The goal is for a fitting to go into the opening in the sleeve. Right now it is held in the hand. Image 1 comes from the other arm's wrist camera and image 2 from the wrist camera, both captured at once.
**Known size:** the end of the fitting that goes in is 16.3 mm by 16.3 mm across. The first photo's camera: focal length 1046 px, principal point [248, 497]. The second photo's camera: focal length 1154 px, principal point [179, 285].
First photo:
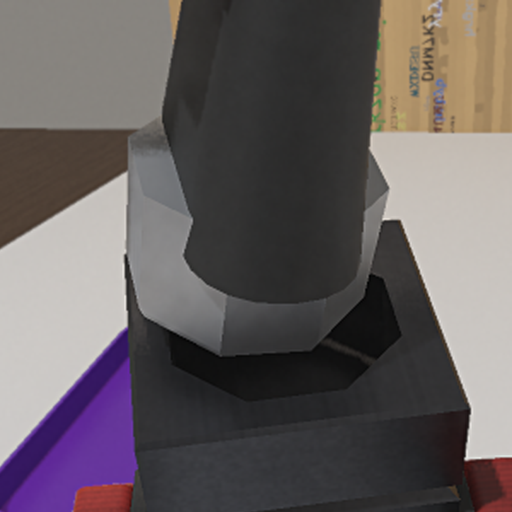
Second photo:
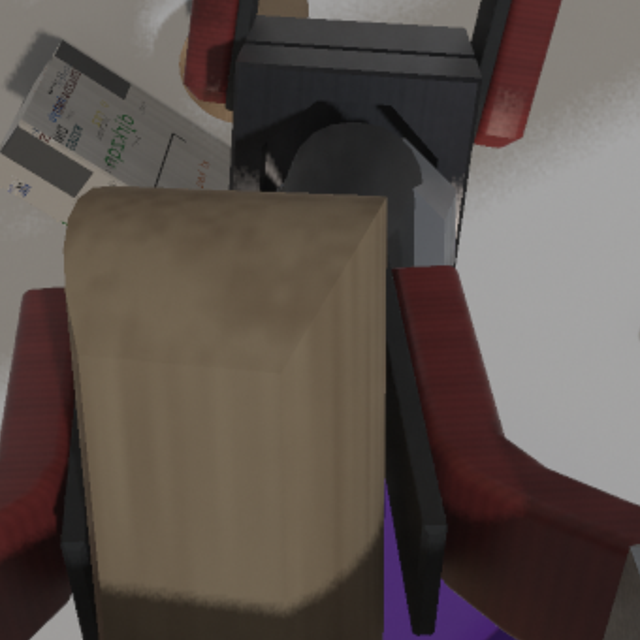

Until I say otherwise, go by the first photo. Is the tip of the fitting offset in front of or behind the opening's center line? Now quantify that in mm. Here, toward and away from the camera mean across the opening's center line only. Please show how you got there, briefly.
The first photo: tip at [242, 282], opening at [280, 320]
The second photo: tip at [368, 219], opening at [346, 186]
Let g be the gap along the axis, d the offset away from the first photo's camera, and s the offset to the right in the first photo
s ≈ -2.6 mm
In the first photo it looks 2.9 mm out along the axis: 0.78 g + 0.62 d + 0.01 s = 2.9
In the second photo it looks 2.9 mm out along the axis: 0.33 g + 0.94 d - 0.09 s = 2.9
Solving: g = 2.1 mm, d = 2.1 mm
Answer: behind, 2.1 mm

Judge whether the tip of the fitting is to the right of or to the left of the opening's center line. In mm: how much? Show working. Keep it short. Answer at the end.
Tip at [242, 282], opening at [280, 320]
Gap along the axis ≈ 2.1 mm
Pushed straight in, it lands at [244, 304]
Its miss has a component of 34.6 px to the left
Scale that way ≈ 13.54 px/mm
Offset = 34.6 / 13.54 = 2.6 mm
Answer: left, 2.6 mm

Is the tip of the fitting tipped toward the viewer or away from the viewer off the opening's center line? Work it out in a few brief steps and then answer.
If it were straight, the fitting would be seen about 54° from end-on
It's seen about 52° from end-on
Its rear end leans 54 - 52 = 2° toward the viewer, so its tip points away from the viewer
Answer: away

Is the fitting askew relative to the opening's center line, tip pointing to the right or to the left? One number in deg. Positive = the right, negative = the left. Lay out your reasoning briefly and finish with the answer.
Tip at [242, 282]
10 mm back along its center line: [258, 160]
If it were straight, that would be at [231, 158]
The difference has a component of 26.8 px to the right
At about 15.16 px/mm, that's 26.8 / 15.16 = 1.8 mm
Its rear end leans asin(1.8 / 10) = 10° that way, so its tip points to the left
Answer: -10
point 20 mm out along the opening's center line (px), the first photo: [264, 51]
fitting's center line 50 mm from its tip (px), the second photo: [212, 483]
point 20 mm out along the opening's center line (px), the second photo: [340, 269]
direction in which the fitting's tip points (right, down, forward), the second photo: [0.32, -0.35, 0.88]
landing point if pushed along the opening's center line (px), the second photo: [368, 211]

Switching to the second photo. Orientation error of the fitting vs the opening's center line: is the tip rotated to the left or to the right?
right

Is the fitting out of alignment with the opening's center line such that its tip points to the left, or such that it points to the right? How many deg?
right, 10°
